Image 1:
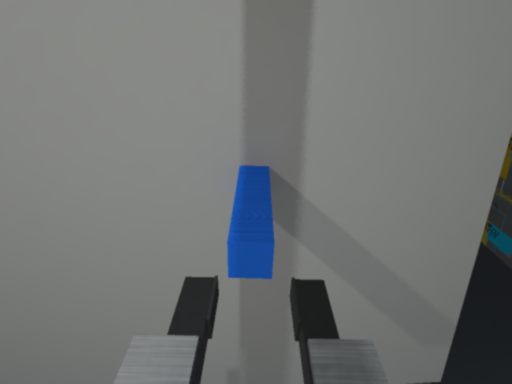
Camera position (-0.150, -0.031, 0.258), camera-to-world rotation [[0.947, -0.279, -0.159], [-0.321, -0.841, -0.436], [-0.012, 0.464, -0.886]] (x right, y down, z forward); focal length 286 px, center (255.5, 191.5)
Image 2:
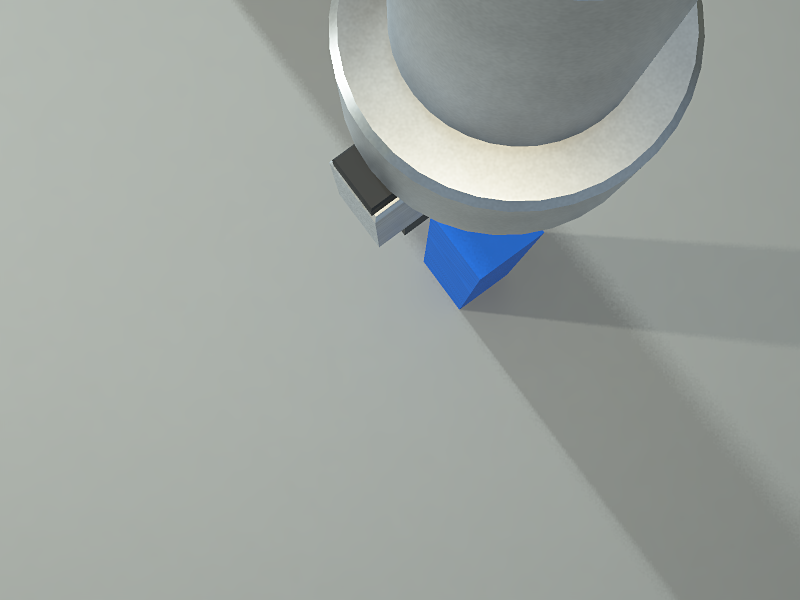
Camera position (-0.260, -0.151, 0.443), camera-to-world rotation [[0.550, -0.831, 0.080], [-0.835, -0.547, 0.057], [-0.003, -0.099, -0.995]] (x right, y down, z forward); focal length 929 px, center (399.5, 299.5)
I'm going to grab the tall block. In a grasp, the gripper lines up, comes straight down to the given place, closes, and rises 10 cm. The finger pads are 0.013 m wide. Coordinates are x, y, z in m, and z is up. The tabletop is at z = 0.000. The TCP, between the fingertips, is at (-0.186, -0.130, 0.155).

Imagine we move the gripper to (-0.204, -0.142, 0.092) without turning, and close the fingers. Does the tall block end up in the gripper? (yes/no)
no

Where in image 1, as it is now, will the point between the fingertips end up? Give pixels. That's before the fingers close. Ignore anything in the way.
(238, 236)

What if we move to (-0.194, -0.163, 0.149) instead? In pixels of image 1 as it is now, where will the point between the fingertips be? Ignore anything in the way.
(259, 322)

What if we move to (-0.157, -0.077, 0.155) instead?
(282, 174)
